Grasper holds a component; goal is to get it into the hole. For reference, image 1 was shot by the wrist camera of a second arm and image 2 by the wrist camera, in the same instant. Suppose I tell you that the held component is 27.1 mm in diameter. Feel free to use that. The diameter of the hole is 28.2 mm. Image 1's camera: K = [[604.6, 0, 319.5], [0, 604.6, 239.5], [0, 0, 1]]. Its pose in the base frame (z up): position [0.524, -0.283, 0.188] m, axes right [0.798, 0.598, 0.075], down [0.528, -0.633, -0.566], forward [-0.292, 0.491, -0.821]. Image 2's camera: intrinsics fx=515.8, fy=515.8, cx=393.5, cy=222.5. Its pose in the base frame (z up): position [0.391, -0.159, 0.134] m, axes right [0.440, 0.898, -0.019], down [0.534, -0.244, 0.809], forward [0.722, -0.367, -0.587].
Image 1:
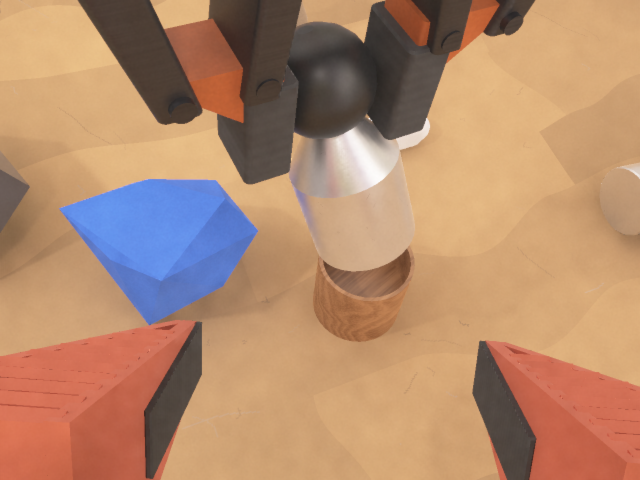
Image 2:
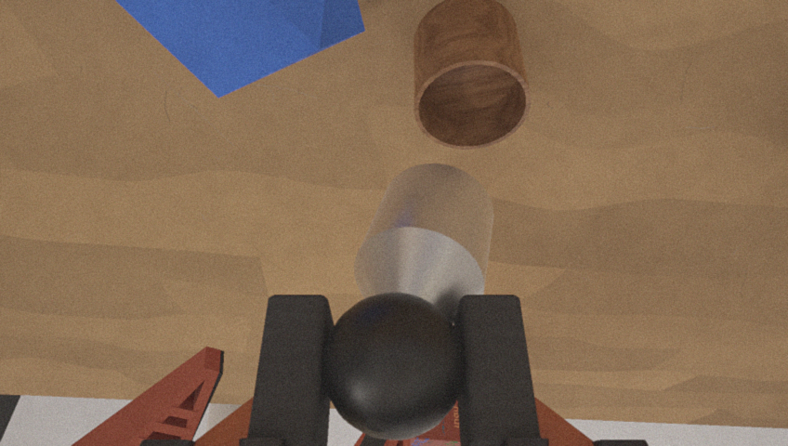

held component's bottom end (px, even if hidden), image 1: x=364, y=233
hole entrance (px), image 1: x=366, y=258
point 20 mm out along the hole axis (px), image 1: x=376, y=221
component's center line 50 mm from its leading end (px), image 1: x=316, y=70
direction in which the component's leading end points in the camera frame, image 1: [0.25, 0.68, 0.68]
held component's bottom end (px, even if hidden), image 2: x=437, y=211
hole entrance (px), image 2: x=471, y=108
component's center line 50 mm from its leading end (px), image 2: x=389, y=377
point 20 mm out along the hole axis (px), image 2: x=477, y=165
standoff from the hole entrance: 29 mm
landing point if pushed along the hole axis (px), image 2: x=434, y=128
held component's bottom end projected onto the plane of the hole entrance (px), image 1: x=352, y=287
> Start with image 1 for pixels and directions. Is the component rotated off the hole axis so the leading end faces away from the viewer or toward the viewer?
toward
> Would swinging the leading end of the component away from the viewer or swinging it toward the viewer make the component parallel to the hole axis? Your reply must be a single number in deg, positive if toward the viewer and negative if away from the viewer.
-6
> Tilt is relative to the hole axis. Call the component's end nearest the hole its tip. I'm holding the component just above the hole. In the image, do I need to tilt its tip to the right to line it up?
No
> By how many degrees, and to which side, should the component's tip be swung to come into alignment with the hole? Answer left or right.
21 degrees, left
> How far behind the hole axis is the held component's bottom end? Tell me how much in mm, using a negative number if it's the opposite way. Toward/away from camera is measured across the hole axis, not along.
-12
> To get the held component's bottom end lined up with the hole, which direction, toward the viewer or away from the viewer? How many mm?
away, 12 mm
